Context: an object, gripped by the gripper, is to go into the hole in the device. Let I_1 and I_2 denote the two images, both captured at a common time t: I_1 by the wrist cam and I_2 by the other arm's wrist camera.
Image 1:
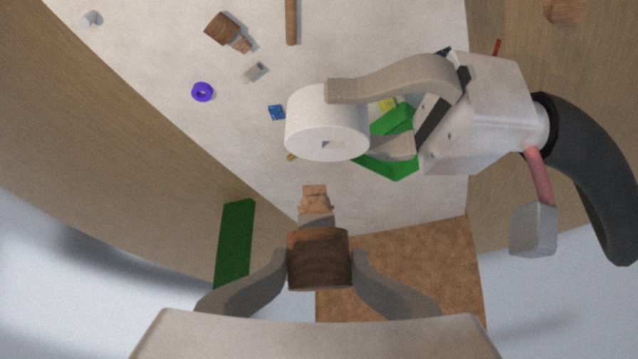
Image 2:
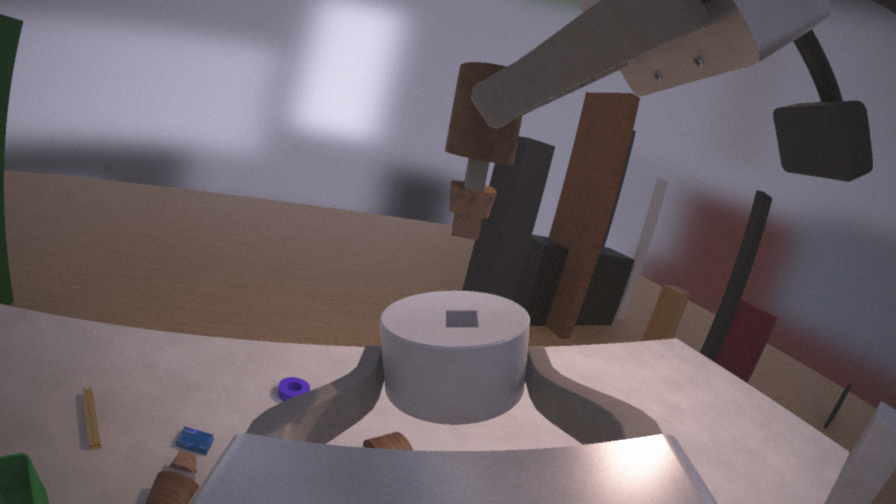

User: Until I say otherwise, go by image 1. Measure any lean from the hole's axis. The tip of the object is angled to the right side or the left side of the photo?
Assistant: It is angled to the left side.
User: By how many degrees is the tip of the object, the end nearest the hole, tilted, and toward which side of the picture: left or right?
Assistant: 5° to the left
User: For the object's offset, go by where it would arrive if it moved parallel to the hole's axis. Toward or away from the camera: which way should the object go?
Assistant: Away from the camera
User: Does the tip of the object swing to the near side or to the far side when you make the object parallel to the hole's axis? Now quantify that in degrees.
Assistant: Near side, 10°
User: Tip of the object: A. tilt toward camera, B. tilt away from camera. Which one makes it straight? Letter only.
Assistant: A
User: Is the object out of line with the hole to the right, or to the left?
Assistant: left
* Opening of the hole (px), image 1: (334, 145)
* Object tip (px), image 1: (314, 188)
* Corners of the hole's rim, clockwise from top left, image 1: (322, 141), (347, 141), (346, 149), (321, 148)
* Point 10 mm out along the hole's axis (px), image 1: (334, 159)
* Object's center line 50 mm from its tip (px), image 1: (319, 267)
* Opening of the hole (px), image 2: (461, 318)
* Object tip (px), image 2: (464, 233)
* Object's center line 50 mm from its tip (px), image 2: (488, 104)
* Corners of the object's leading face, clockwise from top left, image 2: (452, 226), (475, 230), (477, 240), (451, 235)
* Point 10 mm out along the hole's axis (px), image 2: (462, 293)
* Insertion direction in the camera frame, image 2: [0.00, 0.97, 0.23]
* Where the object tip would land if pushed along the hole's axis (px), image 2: (463, 306)
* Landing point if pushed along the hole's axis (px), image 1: (315, 144)
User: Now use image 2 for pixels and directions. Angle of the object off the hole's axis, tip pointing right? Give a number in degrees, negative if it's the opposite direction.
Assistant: -10
